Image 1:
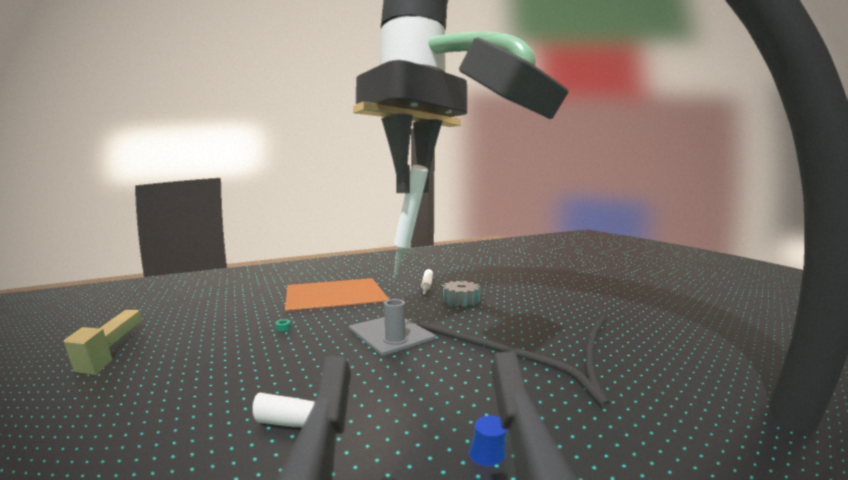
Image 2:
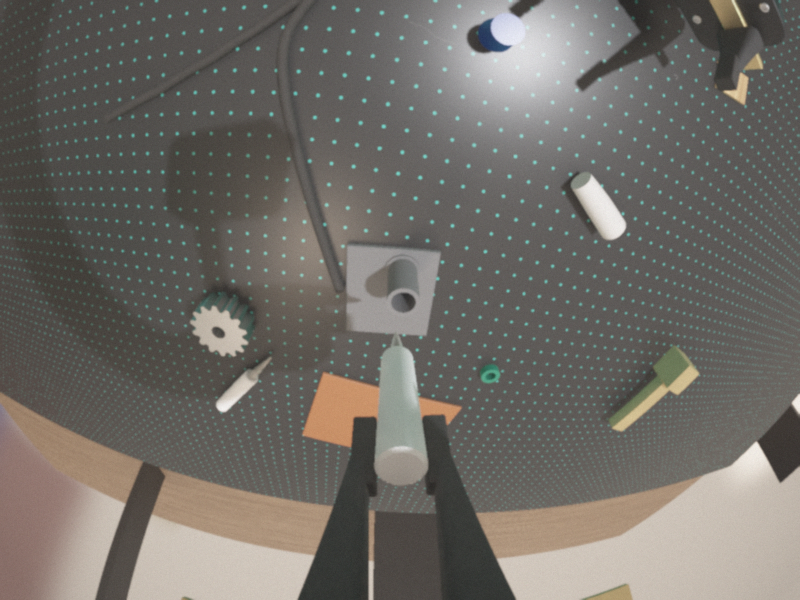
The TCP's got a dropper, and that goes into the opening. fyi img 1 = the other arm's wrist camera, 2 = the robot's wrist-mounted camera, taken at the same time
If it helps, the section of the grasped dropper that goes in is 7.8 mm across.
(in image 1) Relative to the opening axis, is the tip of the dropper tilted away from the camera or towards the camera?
away

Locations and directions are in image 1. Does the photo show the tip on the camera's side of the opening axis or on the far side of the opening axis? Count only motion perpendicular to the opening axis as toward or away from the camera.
far side

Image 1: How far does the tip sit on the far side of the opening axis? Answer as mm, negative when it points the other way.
+5.9
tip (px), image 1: (394, 278)
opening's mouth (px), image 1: (394, 302)
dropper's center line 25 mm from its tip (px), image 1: (400, 252)
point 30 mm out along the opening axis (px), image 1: (393, 268)
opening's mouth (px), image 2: (403, 302)
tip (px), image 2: (396, 333)
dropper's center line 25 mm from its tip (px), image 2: (396, 352)
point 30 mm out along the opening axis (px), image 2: (404, 339)
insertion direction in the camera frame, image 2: [-0.02, -0.57, 0.82]
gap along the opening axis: 19.9 mm
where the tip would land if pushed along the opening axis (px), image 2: (396, 309)
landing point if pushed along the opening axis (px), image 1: (394, 300)
